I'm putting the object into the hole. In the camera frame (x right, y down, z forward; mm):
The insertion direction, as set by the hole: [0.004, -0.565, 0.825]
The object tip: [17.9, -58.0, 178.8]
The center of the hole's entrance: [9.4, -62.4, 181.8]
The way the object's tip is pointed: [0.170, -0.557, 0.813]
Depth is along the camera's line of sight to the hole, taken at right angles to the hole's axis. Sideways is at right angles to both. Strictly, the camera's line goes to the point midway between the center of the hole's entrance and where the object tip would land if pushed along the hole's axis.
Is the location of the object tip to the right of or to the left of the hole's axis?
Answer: right
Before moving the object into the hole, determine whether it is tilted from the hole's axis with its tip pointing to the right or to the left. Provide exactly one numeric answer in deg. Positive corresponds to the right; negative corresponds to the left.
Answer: 9.3
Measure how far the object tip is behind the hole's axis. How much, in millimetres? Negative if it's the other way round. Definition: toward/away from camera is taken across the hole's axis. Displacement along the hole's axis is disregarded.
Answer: 4.0
